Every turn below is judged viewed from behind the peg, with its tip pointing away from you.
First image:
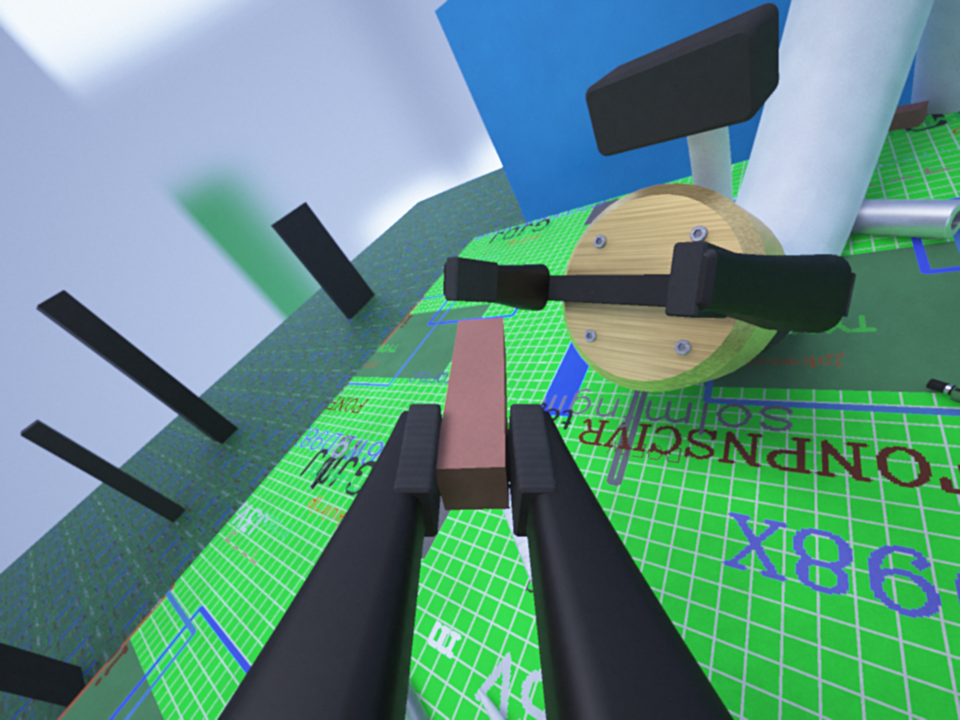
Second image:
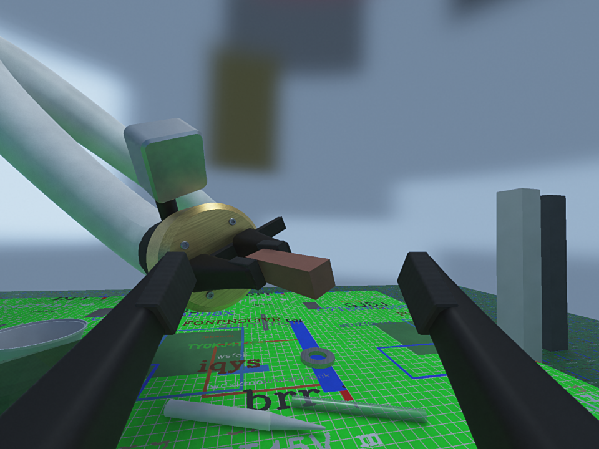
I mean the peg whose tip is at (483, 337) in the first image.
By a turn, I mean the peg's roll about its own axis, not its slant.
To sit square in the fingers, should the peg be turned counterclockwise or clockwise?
Clockwise
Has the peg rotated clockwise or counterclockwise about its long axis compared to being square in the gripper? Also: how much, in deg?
Counterclockwise, 7 deg
